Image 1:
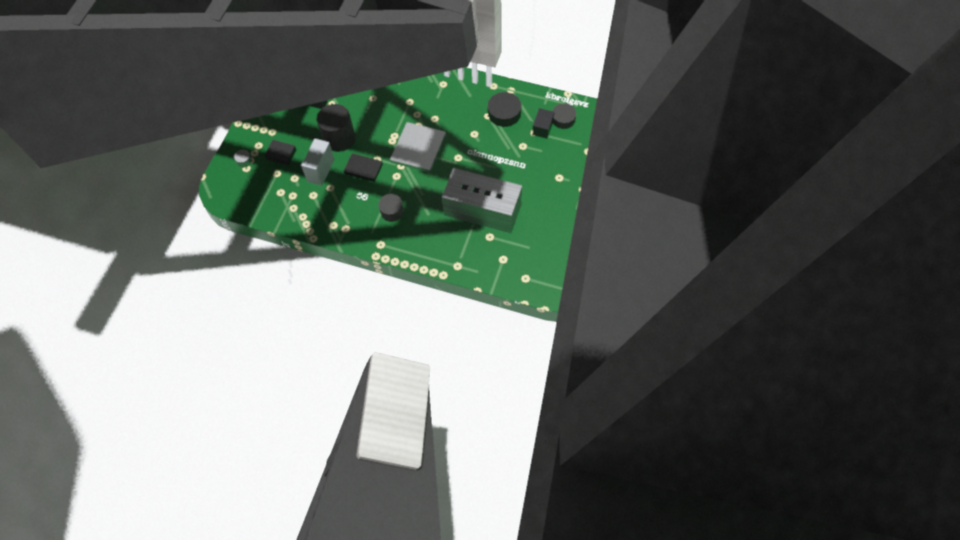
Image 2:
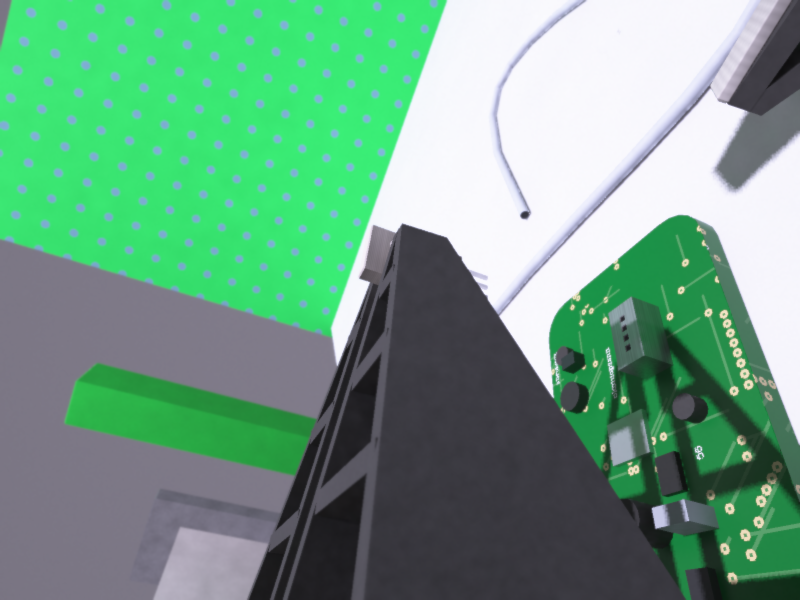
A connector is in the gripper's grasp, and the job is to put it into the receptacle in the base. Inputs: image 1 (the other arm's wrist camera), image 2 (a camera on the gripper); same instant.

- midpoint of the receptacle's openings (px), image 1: (481, 191)
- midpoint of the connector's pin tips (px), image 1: (468, 79)
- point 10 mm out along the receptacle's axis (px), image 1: (480, 164)
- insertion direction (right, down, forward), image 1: [0.03, 0.45, 0.89]
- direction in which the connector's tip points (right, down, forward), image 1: [0.03, 0.45, 0.89]
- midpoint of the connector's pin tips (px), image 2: (487, 292)
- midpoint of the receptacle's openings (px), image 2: (625, 332)
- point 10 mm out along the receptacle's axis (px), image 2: (587, 319)
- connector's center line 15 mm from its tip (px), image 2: (419, 269)
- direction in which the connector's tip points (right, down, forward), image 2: [0.92, 0.31, 0.24]
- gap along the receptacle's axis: 34.2 mm
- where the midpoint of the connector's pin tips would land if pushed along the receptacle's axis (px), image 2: (624, 340)
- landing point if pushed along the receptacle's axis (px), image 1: (475, 187)

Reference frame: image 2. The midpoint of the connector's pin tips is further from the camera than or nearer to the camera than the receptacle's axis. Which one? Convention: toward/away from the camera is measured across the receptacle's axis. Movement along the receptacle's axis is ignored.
nearer

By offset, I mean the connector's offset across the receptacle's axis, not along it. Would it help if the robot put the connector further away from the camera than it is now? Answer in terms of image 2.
Yes

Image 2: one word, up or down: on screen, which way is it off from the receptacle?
down

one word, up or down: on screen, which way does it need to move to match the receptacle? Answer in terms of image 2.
up

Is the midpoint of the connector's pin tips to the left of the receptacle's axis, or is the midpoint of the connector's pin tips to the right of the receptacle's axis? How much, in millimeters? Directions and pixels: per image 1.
1.4 mm left

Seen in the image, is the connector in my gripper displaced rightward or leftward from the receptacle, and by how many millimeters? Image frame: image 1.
Leftward, 1.4 mm
